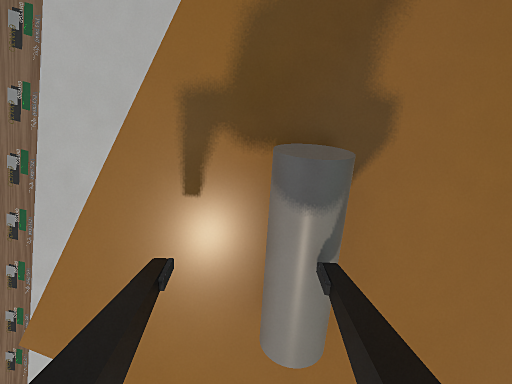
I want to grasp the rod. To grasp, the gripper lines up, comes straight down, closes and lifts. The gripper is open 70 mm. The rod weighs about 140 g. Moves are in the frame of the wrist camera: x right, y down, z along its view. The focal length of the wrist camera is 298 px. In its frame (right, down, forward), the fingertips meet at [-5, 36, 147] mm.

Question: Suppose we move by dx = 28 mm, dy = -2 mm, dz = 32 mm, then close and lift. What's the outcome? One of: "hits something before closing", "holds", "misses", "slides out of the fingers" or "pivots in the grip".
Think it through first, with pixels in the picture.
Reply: Open fingertips: [235, 246] and [352, 249]
Their height above the table: 12 mm
Way in: clear.
The fingers overlap it by 29 mm from their tips.
Width at the pads: 40 mm
Once gripped, the pads press on it head-on.
Weight: about 140 g
Center of mass: [301, 256], 1 mm horizontally from the middle of where it's gripped
The pads can hold that.
Answer: holds

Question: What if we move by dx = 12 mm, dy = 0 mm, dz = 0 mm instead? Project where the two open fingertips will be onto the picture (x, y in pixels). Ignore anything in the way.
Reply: [198, 262] and [340, 266]

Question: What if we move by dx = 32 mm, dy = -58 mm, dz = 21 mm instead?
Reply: [241, 149] and [365, 154]

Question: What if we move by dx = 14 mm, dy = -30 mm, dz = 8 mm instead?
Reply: [205, 201] and [339, 205]

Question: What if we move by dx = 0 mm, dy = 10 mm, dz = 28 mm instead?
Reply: [187, 268] and [306, 271]

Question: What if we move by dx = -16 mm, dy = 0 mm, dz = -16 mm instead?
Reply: [127, 271] and [287, 275]
